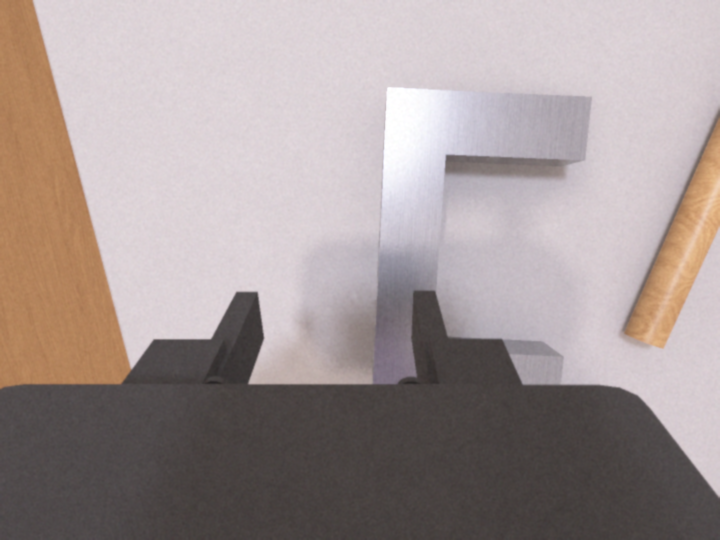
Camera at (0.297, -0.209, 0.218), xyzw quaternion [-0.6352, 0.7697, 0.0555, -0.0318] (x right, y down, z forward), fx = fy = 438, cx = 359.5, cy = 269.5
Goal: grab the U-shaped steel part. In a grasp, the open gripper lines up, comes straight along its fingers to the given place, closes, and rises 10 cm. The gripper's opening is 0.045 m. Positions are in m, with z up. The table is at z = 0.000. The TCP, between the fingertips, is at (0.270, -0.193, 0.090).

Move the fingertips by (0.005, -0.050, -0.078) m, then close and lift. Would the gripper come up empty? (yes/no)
yes

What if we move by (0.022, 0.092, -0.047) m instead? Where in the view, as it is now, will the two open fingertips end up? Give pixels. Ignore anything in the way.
(62, 277) and (170, 276)

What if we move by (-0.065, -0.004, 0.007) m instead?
(315, 521) and (464, 523)

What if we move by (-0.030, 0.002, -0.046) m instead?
(299, 358) and (408, 358)

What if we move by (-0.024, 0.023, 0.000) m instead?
(209, 402) and (353, 402)
